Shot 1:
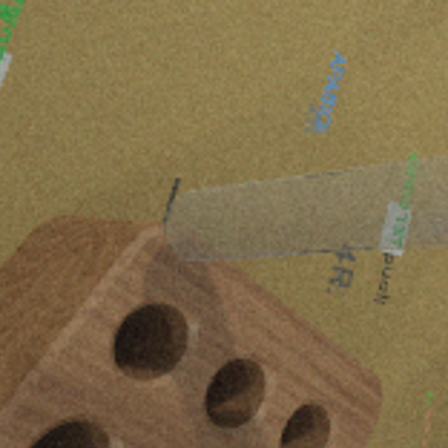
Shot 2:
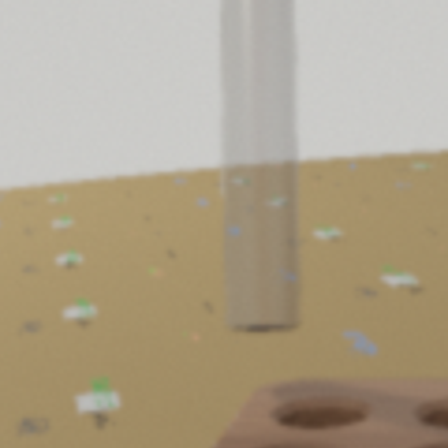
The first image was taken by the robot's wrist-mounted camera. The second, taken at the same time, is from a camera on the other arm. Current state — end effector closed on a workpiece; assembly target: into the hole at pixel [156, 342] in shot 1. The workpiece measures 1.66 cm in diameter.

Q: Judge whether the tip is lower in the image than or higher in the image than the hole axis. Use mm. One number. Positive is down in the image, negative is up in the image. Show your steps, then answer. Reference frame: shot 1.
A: Tip at (193, 225), hole at (156, 342)
Gap along the axis ≈ 12.3 mm
Pushed straight in, it lands at (165, 223)
Its miss has a component of 119.5 px up in the image
Scale that way ≈ 4.33 px/mm
Offset = 119.5 / 4.33 = 27.6 mm
=> -27.6
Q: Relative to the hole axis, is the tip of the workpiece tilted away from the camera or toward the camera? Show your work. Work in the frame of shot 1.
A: Tip at (193, 225)
50 mm back along its center line: (360, 209)
If it were straight, that would be at (341, 237)
The difference has a component of 14.4 px away from the camera
At about 3.9 px/mm, that's 14.4 / 3.9 = 3.7 mm
Its tail end leans asin(3.7 / 50) = 4° that way, so its tip points toward the camera
=> toward
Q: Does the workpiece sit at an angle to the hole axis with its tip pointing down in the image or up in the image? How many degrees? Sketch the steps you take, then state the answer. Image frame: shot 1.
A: Tip at (193, 225)
50 mm back along its center line: (360, 209)
If it were straight, that would be at (341, 237)
The difference has a component of 33.2 px up in the image
At about 5.15 px/mm, that's 33.2 / 5.15 = 6.4 mm
Its tail end leans asin(6.4 / 50) = 7° that way, so its tip points down in the image
=> 7° down
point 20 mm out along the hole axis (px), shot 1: (204, 355)
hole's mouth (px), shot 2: (321, 412)
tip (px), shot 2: (263, 328)
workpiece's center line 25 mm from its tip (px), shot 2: (261, 215)
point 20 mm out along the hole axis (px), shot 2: (316, 317)
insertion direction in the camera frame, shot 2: [0.07, 0.95, 0.32]
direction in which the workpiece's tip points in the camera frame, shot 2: [0.02, 0.98, 0.18]
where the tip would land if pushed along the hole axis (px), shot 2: (266, 381)
